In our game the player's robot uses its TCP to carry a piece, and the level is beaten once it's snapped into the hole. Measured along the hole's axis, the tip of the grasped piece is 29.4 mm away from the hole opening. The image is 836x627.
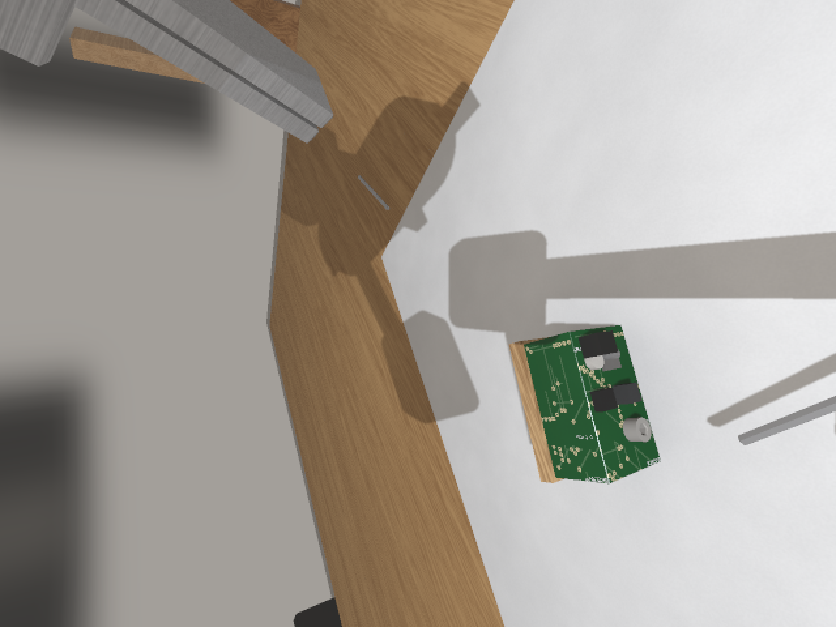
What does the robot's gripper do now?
Tilt the piece's back end 21° down in the image and 7° away from the camera, pivoting on its tip. Twist it 3° counterclockwise, as seen from its back end. Shift the piece 3.4 mm up in the image and 1.1 mm towards the camera. Then slide it straight in.

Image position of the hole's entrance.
(643, 429)

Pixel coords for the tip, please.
(742, 440)

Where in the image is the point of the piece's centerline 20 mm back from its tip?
(813, 412)

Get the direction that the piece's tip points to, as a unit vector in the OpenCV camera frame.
[-0.33, 0.60, 0.73]

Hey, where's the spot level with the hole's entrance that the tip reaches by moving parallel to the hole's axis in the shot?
(647, 439)

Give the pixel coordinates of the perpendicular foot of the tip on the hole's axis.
(737, 428)

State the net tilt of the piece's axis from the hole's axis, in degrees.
22°
